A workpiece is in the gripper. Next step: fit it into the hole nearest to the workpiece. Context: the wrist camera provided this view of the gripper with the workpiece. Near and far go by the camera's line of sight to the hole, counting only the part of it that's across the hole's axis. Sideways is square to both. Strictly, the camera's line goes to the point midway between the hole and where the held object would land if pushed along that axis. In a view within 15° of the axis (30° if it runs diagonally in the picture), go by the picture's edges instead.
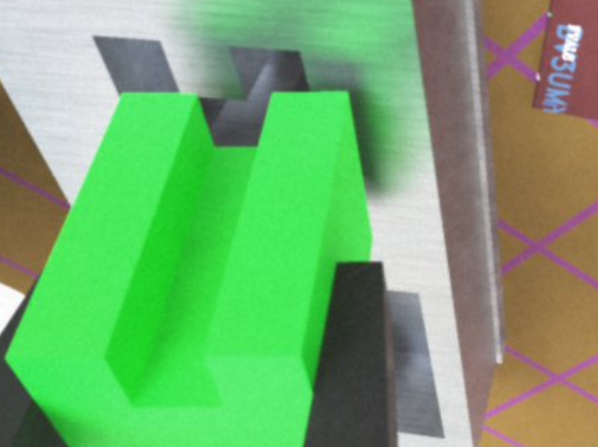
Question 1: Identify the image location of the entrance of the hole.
(222, 124)

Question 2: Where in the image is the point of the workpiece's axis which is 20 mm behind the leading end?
(233, 263)

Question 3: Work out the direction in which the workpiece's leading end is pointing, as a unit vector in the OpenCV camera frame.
[-0.01, -0.72, 0.70]

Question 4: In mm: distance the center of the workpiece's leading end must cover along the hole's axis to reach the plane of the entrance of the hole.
7.3 mm

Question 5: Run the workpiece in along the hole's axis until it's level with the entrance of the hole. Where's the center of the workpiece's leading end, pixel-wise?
(272, 142)

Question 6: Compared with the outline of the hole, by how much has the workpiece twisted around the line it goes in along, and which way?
Clockwise, 2°.

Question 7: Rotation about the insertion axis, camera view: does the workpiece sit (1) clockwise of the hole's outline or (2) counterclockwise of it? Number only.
1

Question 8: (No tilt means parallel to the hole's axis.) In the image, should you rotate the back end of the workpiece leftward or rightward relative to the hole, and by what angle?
Leftward, 8°

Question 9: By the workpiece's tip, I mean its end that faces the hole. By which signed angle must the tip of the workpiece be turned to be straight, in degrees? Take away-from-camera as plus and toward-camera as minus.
-5°

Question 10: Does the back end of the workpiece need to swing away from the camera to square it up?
Yes

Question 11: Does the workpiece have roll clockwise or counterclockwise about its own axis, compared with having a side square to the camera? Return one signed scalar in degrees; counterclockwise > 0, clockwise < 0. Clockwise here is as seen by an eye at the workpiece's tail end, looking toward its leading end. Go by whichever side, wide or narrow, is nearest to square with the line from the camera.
21
